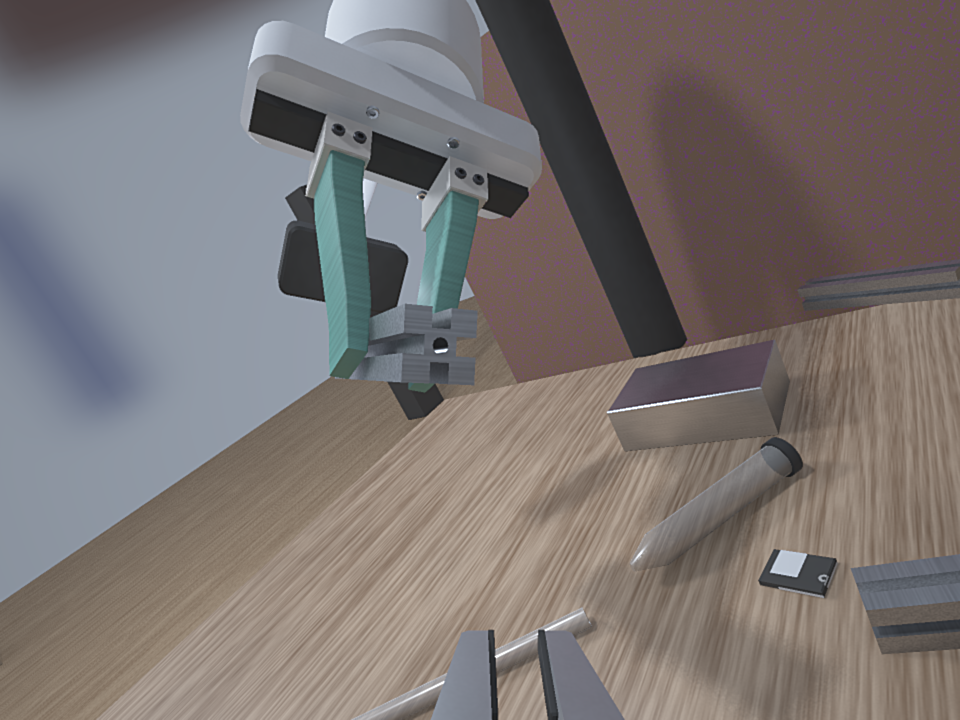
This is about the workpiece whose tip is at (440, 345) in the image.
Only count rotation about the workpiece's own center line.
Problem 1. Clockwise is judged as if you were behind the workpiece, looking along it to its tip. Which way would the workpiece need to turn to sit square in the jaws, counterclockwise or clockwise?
counterclockwise
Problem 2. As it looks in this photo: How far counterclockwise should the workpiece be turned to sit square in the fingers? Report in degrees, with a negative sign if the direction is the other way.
-7
